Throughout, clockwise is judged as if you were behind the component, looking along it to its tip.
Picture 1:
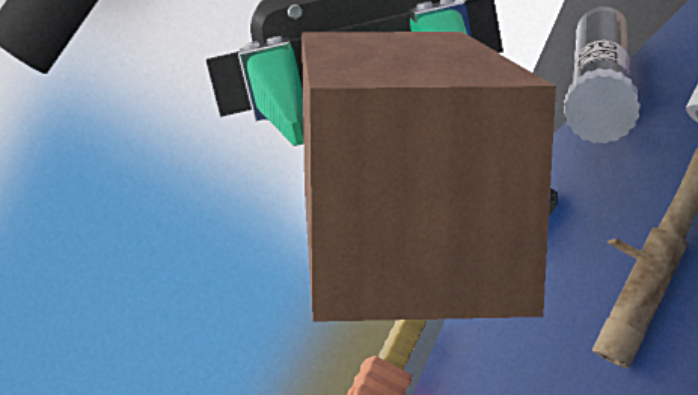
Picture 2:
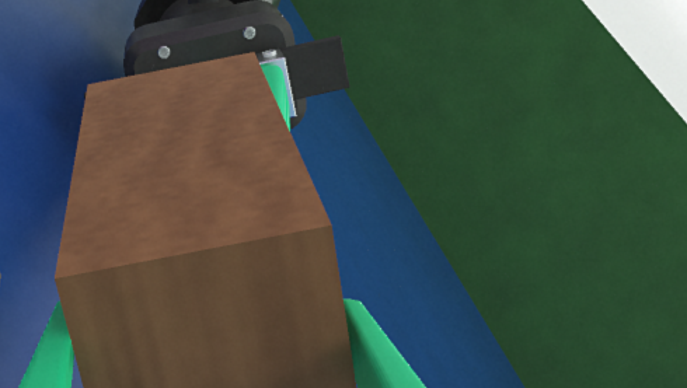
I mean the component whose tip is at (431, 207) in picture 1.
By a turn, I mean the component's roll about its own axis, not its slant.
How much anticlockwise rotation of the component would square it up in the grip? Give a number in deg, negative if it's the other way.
-12.3
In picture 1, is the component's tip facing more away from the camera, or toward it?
Toward
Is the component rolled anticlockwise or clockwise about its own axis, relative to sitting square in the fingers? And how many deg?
12.3° anticlockwise
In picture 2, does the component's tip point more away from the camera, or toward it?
Away
